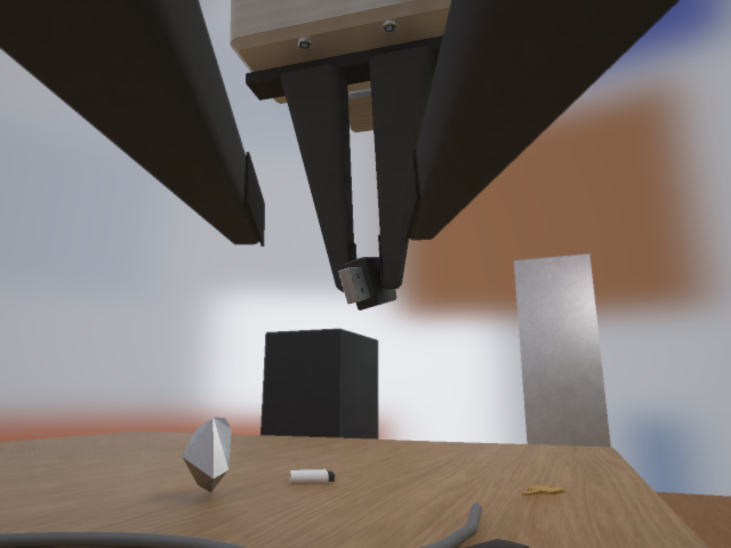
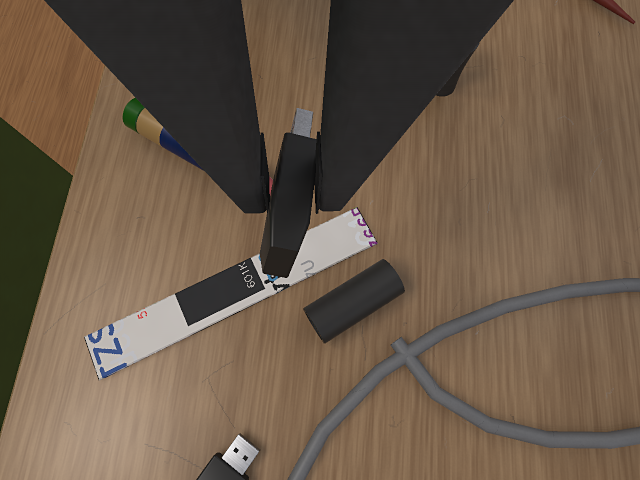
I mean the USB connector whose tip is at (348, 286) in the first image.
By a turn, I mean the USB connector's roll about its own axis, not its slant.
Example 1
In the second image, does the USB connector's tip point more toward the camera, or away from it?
away
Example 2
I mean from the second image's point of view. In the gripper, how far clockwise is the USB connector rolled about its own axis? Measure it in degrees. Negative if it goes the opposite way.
+12
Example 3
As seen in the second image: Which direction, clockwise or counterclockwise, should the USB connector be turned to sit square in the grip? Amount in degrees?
12° counterclockwise
